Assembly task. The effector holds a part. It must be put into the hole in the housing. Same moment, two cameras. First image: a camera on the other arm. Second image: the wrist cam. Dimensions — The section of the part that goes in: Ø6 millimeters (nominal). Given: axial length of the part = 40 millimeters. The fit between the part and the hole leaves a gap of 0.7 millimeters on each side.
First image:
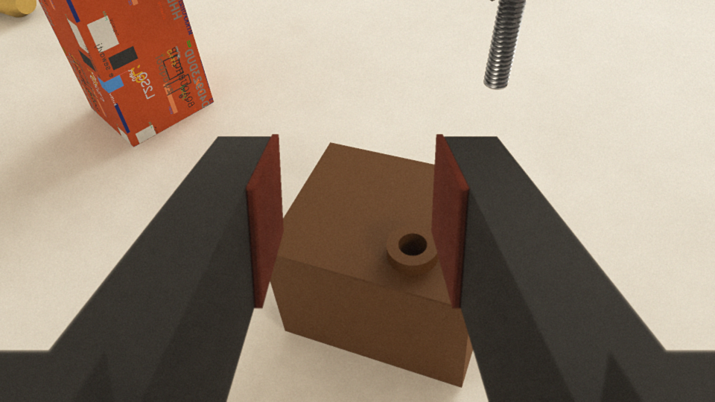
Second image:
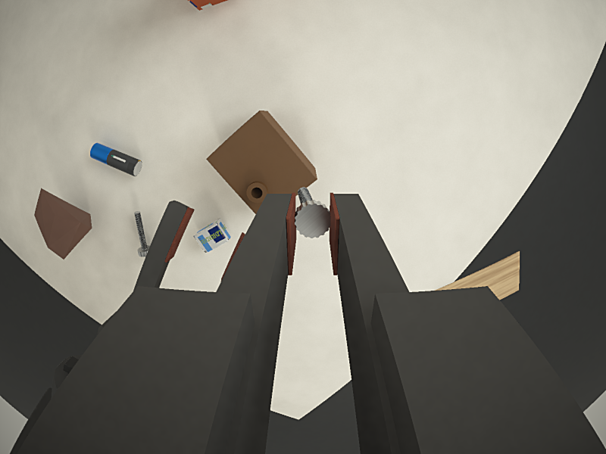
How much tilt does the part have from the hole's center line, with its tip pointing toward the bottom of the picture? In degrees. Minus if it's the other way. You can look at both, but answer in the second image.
-1

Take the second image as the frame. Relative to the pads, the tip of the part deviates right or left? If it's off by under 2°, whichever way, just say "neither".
left

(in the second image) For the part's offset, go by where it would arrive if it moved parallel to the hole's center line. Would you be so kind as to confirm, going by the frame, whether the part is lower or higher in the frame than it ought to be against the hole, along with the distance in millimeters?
Higher, 8.7 mm

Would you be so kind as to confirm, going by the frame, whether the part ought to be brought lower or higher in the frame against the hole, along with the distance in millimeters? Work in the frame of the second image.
Lower, 8.7 mm
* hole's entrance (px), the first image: (412, 244)
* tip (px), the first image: (495, 83)
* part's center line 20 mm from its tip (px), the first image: (511, 4)
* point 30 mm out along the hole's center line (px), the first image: (411, 157)
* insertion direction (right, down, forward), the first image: [0.07, 0.68, 0.73]
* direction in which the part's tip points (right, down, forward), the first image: [-0.02, 0.71, 0.70]
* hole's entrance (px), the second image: (256, 192)
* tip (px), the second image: (303, 192)
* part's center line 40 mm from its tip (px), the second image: (313, 221)
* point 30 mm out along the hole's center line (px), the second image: (248, 208)
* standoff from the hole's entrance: 31.9 mm
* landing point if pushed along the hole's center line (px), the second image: (303, 178)
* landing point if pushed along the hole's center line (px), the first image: (484, 178)
